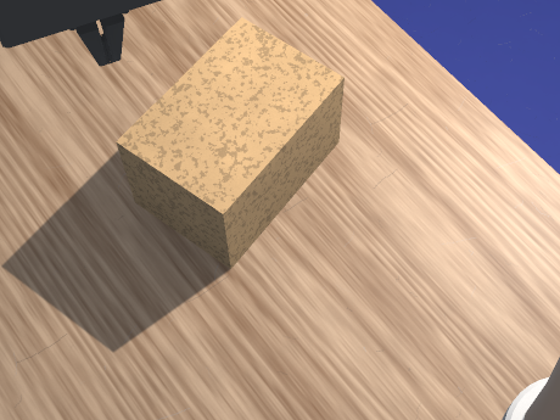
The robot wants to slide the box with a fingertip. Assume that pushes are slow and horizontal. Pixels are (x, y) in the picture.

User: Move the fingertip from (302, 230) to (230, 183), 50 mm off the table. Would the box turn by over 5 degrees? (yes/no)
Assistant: yes
